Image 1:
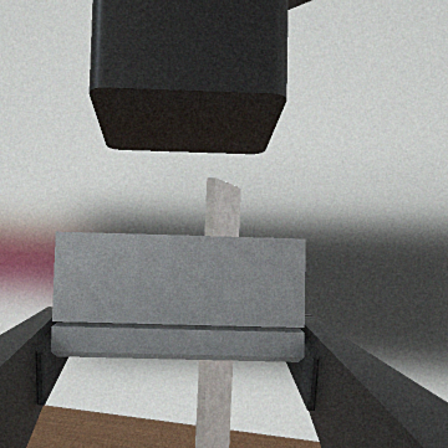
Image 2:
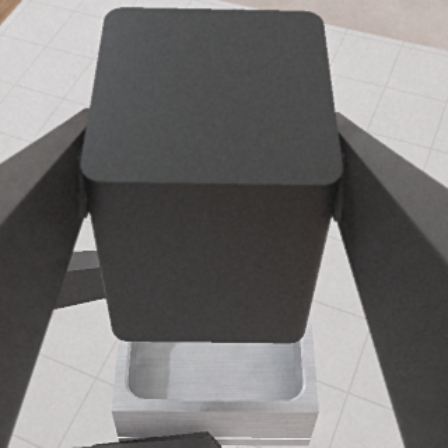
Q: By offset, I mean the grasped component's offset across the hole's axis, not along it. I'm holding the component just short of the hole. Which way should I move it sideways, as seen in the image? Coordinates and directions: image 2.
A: Right.
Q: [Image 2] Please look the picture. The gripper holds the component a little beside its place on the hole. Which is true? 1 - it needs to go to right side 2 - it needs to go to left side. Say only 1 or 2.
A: 1
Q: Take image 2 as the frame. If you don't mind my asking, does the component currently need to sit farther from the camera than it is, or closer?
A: farther
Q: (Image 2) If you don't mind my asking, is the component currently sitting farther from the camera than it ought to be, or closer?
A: closer
